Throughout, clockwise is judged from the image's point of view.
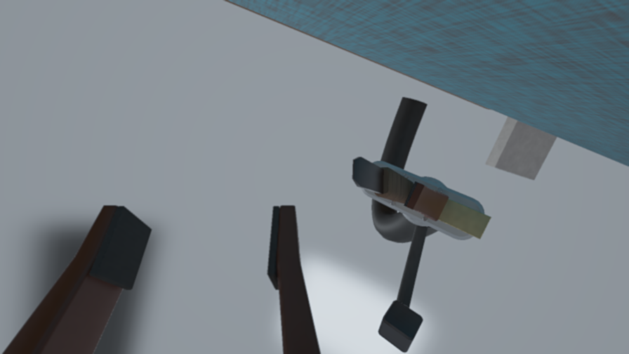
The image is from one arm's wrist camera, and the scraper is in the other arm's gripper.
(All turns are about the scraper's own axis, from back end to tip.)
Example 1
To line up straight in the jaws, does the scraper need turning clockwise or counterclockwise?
clockwise
